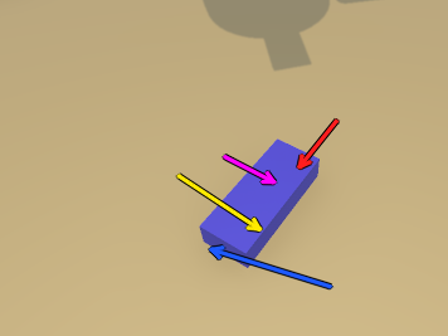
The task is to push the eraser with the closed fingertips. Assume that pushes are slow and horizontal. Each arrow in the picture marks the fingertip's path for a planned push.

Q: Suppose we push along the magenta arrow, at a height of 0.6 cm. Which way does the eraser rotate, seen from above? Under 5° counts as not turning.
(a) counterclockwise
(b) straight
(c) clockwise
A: c

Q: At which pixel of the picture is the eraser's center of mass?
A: [263, 198]

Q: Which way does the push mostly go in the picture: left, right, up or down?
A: right
